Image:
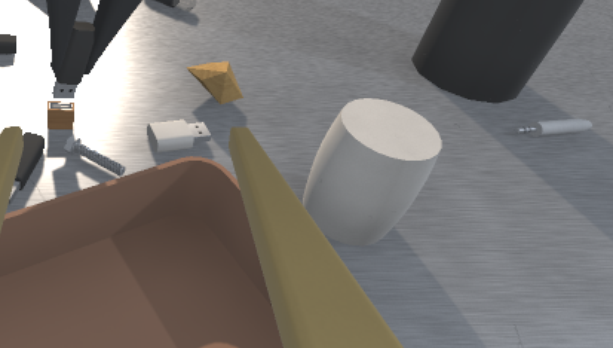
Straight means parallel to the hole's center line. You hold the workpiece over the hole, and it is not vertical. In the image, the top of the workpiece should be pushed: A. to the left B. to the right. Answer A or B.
A
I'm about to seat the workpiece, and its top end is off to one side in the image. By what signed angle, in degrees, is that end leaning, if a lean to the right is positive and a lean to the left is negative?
12°
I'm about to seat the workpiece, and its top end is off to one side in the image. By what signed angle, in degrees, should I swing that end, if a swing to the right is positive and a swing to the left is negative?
-12°
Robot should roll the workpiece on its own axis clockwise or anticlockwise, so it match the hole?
clockwise
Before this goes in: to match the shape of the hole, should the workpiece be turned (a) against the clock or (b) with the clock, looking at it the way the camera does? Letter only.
b
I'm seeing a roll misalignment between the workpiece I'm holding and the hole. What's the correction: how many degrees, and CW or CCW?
17° CW
